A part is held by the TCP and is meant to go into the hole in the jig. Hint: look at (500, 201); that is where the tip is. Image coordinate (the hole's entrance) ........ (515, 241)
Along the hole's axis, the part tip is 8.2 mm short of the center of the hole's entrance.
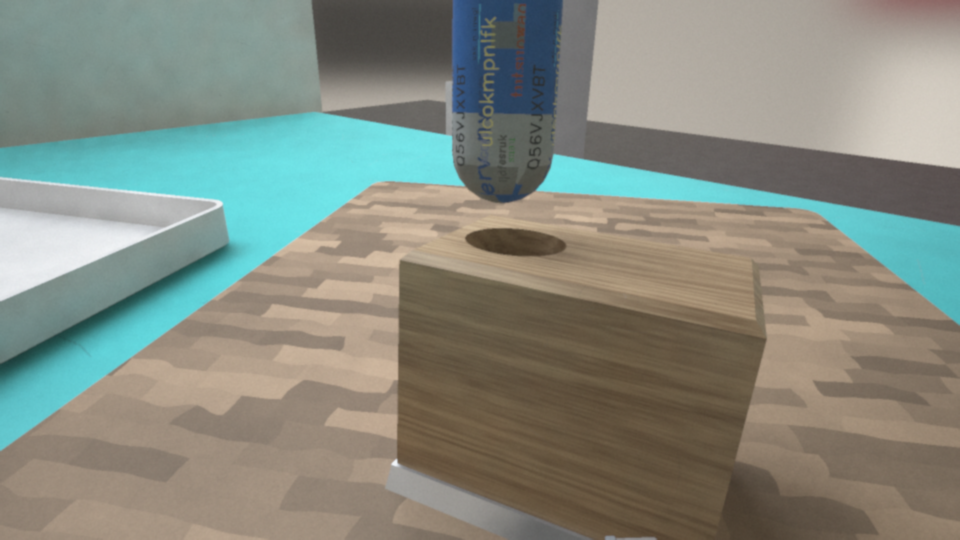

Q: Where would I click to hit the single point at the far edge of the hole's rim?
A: (515, 228)

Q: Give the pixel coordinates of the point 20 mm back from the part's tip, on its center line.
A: (504, 110)

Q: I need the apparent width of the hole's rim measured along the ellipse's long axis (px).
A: 101

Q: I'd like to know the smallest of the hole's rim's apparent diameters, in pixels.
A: 28

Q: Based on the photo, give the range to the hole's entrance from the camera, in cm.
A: 12.3 cm

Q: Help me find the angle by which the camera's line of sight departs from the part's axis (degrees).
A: 81

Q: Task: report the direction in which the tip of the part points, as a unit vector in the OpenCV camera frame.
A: [-0.02, 0.96, 0.29]

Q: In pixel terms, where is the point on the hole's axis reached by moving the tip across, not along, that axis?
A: (518, 206)

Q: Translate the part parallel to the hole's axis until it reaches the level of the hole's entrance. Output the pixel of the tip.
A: (498, 235)

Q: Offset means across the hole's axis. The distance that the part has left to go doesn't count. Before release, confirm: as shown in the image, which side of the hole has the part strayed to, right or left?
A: Left

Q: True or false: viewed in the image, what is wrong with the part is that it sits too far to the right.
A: False

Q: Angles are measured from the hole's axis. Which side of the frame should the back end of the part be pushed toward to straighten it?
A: Right

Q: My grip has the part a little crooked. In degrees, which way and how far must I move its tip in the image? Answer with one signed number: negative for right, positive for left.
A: 2°

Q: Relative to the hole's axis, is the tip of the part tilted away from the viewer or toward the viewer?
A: toward

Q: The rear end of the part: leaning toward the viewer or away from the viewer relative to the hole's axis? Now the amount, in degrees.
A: 2° away

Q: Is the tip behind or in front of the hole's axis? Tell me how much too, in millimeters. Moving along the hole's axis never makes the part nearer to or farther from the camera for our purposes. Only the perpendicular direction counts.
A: 3.4 mm behind

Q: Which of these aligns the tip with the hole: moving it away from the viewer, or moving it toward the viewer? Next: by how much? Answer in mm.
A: 3.4 mm toward
